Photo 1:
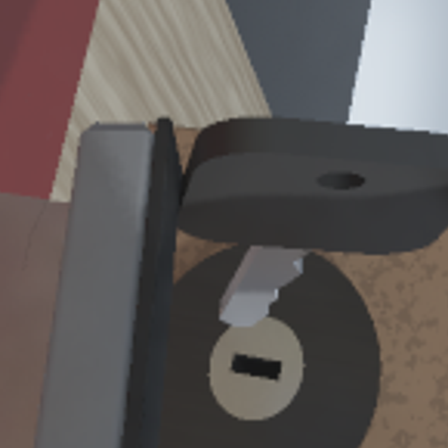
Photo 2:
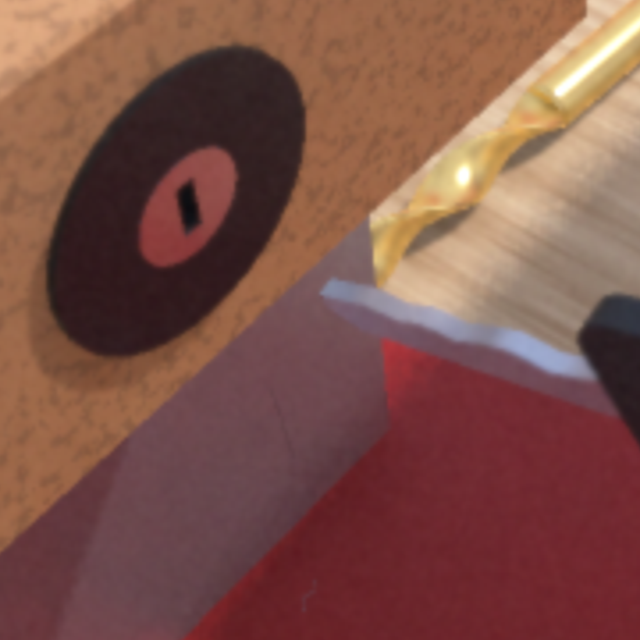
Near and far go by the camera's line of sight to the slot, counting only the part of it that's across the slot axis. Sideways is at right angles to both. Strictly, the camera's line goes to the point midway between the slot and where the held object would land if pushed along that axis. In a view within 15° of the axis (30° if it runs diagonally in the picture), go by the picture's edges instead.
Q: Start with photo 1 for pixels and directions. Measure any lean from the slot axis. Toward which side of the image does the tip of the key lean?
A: Left
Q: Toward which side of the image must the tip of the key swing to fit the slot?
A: Right
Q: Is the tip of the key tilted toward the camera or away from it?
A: away
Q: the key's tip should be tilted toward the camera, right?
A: yes
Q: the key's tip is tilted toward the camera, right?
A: no
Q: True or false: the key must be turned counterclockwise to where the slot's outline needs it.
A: False
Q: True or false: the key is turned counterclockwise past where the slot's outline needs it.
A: True
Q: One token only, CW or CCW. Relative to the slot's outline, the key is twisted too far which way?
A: CCW
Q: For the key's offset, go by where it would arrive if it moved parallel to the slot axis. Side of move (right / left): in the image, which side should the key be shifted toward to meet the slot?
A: Left
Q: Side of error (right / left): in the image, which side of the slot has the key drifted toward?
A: Right
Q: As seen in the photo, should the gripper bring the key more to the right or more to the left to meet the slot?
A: It should bring it more to the left.
